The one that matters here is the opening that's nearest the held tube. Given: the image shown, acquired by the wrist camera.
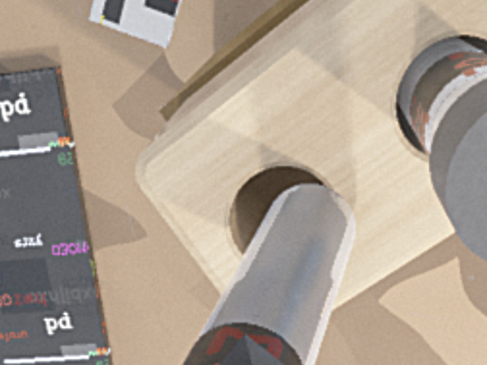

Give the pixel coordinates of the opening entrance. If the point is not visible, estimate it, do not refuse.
(282, 222)
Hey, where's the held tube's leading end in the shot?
(311, 225)
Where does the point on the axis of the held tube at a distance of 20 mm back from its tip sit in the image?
(285, 284)
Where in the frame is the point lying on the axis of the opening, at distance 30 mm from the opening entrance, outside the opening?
(275, 290)
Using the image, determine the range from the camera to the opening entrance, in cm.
13.2 cm
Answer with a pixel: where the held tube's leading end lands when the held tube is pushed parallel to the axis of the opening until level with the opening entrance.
(311, 221)
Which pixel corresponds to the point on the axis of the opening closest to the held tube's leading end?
(281, 226)
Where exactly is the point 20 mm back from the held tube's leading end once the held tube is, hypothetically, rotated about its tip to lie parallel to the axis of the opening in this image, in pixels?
(311, 269)
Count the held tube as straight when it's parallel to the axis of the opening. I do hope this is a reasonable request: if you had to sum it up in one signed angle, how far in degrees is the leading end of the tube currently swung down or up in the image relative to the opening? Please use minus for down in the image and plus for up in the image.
+6°
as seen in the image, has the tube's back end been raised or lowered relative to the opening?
it's been lowered.
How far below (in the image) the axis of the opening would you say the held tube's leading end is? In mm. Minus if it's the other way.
-0.2
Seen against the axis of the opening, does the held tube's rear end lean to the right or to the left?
left
